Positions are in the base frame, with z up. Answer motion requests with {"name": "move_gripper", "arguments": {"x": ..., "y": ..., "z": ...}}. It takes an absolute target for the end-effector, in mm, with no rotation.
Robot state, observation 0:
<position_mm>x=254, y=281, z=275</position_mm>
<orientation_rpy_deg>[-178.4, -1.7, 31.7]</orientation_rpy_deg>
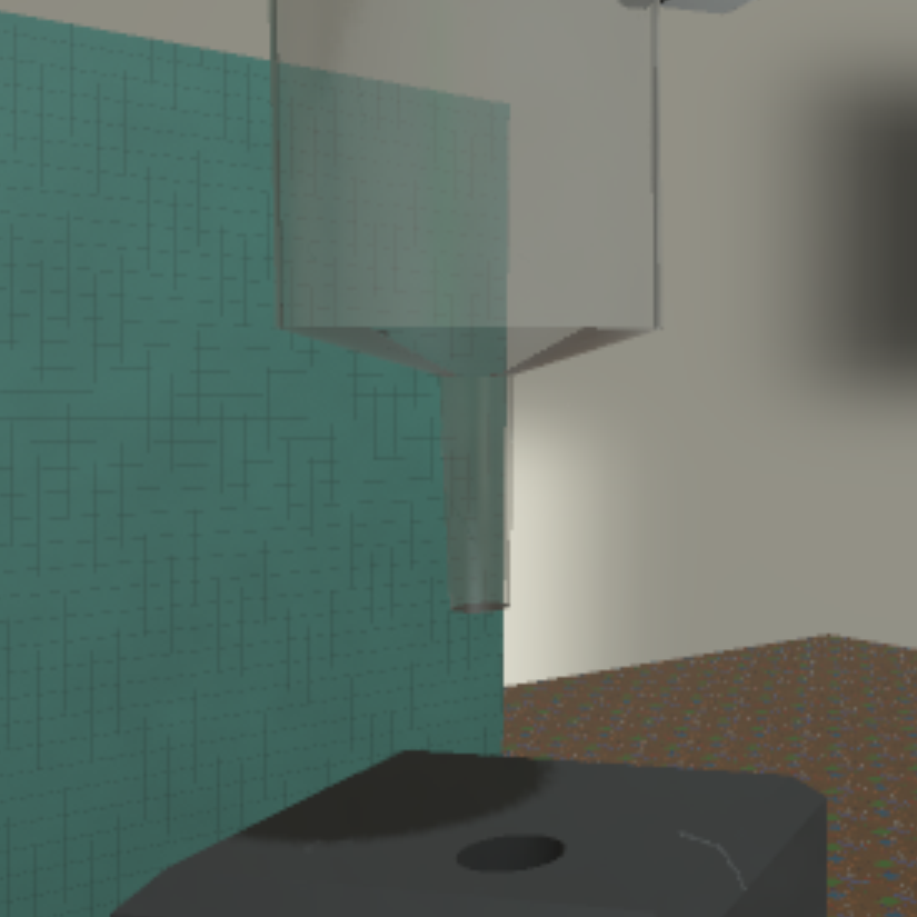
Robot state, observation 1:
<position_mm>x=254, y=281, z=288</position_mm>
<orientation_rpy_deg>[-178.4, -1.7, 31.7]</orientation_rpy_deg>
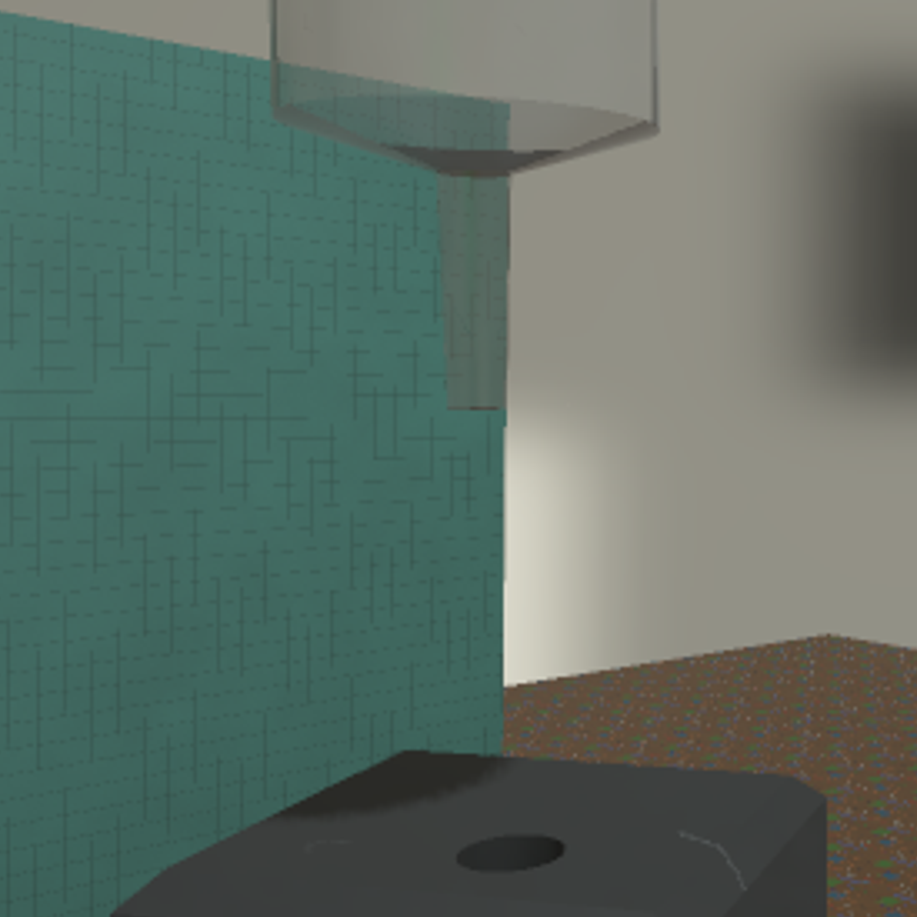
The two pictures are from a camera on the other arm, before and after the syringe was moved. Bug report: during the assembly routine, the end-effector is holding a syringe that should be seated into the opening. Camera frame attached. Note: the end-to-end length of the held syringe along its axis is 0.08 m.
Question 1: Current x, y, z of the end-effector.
x=254, y=281, z=288

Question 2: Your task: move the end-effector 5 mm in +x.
{"name": "move_gripper", "arguments": {"x": 259, "y": 281, "z": 288}}

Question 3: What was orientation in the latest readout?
[-178.4, -1.7, 31.7]

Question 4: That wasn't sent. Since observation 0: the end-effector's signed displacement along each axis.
x=0, y=0, z=13
